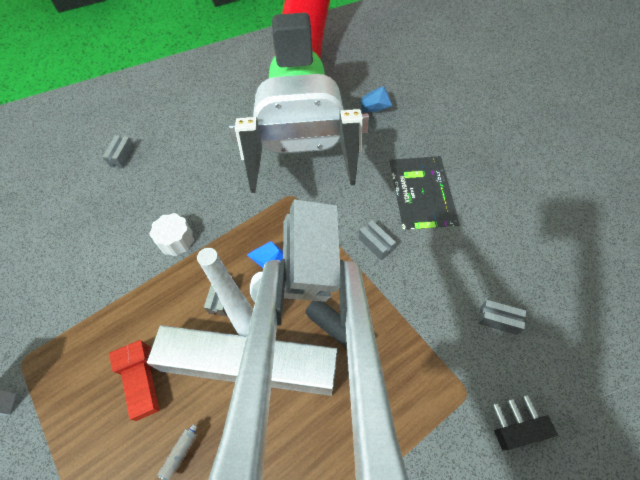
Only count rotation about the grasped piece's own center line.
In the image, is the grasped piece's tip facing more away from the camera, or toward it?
away
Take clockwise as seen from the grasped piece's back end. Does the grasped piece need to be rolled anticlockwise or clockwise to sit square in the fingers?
anticlockwise
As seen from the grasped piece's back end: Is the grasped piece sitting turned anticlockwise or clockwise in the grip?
clockwise
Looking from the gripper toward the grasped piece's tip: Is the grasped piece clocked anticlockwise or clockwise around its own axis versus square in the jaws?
clockwise
